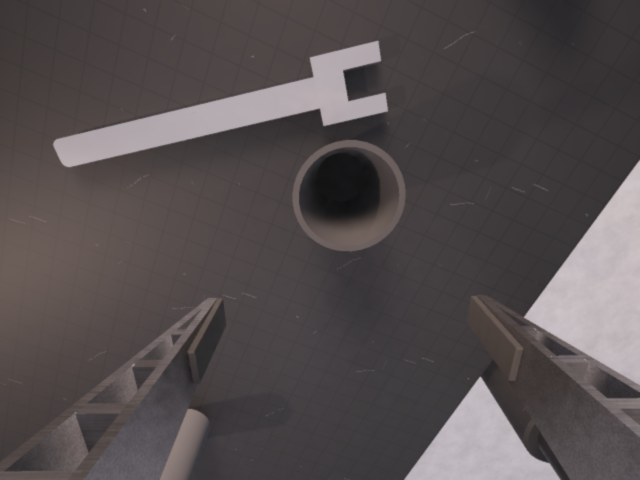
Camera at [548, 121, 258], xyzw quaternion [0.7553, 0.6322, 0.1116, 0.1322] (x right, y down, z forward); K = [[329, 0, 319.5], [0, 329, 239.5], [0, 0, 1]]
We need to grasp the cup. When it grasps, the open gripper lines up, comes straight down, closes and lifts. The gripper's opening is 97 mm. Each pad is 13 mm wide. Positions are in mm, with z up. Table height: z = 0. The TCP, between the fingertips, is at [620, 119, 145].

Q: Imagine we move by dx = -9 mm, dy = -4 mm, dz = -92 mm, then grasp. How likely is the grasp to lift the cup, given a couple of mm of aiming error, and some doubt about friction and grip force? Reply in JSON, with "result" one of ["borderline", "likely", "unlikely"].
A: {"result": "borderline"}

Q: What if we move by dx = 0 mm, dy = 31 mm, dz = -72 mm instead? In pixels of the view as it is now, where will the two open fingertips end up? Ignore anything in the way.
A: [307, 238] and [469, 236]

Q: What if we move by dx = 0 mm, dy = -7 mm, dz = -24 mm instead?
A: [224, 286] and [431, 283]

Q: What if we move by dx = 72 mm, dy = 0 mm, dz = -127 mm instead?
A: [289, 301] and [405, 300]

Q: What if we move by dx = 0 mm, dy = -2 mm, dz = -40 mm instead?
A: [242, 269] and [430, 267]

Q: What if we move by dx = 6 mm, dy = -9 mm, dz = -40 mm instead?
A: [232, 282] and [418, 280]

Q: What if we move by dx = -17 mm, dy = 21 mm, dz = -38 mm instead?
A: [277, 232] and [476, 230]

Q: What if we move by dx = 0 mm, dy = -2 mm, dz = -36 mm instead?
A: [241, 272] and [433, 270]

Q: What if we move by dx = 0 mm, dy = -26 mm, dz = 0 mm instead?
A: [162, 321] and [402, 319]
